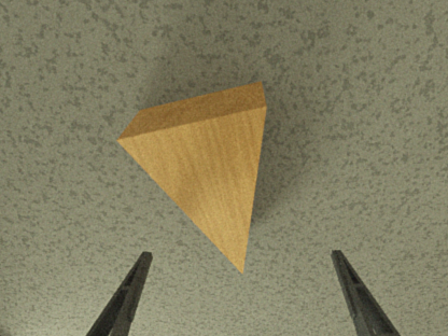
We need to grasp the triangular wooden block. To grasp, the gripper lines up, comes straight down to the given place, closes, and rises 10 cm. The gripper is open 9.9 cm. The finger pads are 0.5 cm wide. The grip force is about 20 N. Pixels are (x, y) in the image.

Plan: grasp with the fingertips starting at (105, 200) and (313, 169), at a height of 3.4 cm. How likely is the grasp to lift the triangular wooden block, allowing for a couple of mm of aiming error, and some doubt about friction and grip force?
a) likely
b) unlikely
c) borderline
c
